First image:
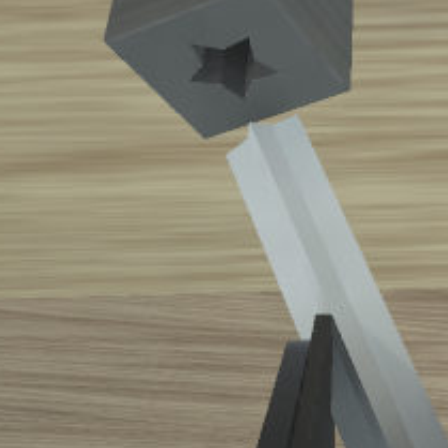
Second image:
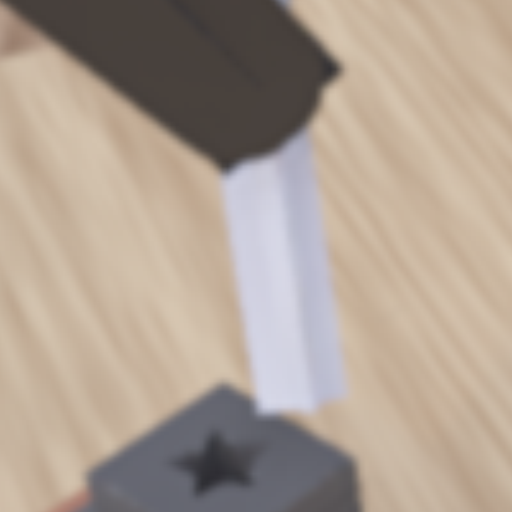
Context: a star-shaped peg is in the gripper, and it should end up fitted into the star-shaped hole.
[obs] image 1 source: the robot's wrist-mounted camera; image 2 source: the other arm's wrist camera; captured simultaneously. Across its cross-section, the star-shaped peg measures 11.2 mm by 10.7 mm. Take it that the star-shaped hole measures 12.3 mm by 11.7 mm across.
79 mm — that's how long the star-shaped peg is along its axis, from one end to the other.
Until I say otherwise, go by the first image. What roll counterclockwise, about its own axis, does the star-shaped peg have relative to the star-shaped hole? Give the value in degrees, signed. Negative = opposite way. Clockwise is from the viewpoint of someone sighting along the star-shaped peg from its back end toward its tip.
-25
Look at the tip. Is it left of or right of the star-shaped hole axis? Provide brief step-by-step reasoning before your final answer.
Tip at (267, 139), star-shaped hole at (230, 68)
Gap along the axis ≈ 2.7 mm
Pushed straight in, it lands at (268, 124)
Its miss has a component of 43.8 px right
Scale that way ≈ 7.52 px/mm
Offset = 43.8 / 7.52 = 5.8 mm
Final answer: Right
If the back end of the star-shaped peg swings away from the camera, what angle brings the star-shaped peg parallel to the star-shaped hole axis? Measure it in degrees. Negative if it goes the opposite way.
-1
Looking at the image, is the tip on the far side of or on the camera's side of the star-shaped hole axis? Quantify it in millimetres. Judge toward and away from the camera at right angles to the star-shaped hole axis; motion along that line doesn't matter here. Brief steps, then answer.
The first image: tip at (267, 139), star-shaped hole at (230, 68)
The second image: tip at (299, 401), star-shaped hole at (220, 463)
Let g be the gap along the axis, d the offset away from the first image's camera, and s the offset to the right in the first image
s ≈ 5.8 mm
In the first image it looks 9.0 mm out along the axis: 0.75 g + 0.66 d - 0.02 s = 9.0
In the second image it looks 10.9 mm across the axis (right is positive): 1.0 d + 0.01 s = 10.9
Solving: g = 2.6 mm, d = 10.8 mm
Final answer: Far side, 10.8 mm
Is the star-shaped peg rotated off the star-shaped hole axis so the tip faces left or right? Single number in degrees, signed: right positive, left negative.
-24
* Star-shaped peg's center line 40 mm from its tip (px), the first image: (381, 403)
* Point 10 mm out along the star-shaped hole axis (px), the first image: (222, 129)
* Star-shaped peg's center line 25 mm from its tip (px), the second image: (268, 197)
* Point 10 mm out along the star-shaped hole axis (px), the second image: (207, 399)
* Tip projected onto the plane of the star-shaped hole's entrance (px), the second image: (302, 418)
